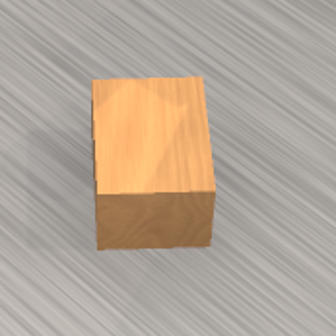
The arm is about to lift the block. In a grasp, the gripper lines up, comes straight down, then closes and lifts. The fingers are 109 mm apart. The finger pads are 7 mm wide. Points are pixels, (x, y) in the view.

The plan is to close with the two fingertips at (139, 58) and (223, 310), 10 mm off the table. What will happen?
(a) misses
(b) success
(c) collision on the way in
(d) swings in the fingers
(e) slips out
b
